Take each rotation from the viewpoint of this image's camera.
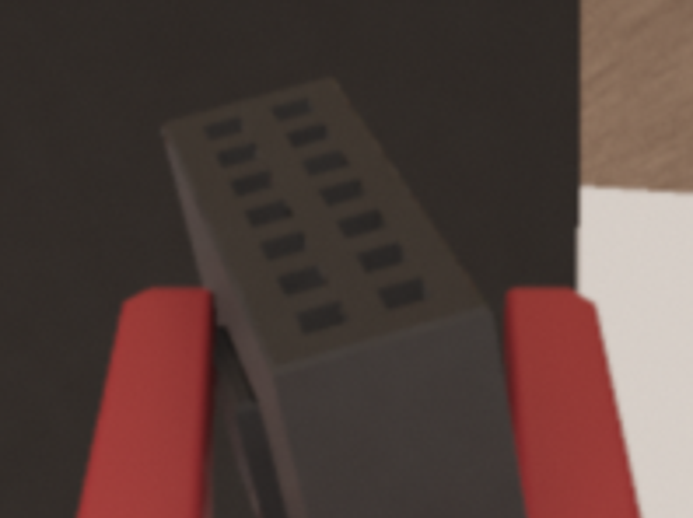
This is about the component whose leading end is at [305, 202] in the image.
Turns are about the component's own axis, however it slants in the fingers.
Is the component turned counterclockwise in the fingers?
yes
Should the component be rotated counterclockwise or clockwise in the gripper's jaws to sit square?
clockwise
